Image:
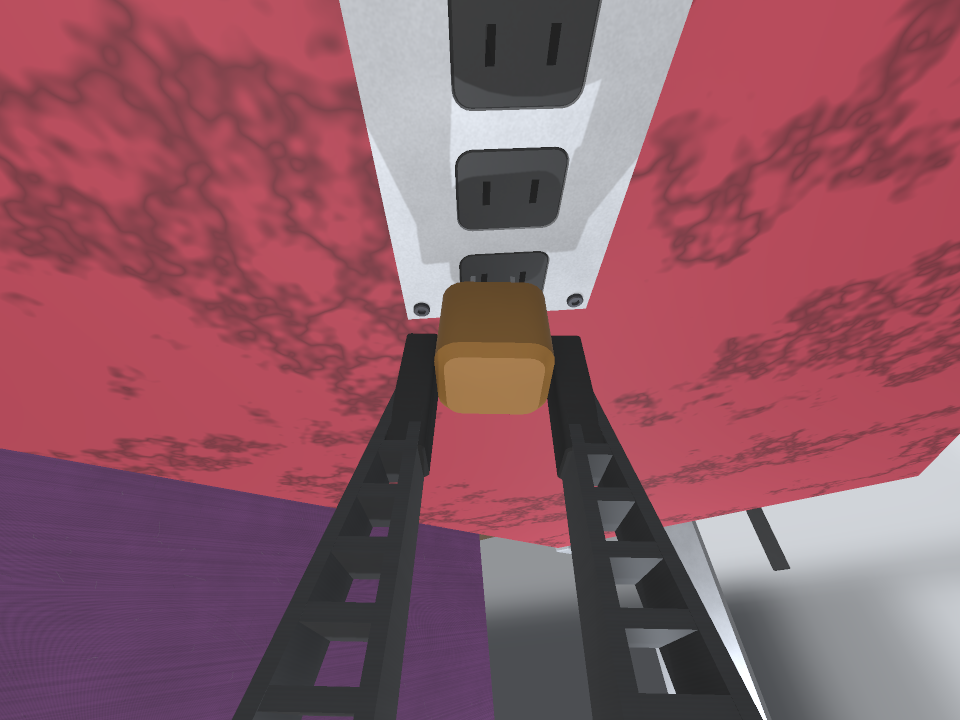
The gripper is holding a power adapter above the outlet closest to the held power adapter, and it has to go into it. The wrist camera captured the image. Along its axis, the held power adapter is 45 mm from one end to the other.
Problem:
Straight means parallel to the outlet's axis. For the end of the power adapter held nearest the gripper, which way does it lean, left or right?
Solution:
left
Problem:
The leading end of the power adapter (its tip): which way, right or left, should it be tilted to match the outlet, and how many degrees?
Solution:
Left, 5°
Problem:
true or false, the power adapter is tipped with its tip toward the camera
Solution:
false
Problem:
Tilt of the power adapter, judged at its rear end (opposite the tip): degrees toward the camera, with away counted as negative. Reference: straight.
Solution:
10°
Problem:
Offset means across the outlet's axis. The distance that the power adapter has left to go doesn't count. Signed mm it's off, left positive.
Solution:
3.7 mm
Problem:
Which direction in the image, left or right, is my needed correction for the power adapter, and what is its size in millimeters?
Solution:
Right, 3.7 mm
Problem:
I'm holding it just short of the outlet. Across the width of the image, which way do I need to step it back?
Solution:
To the right.
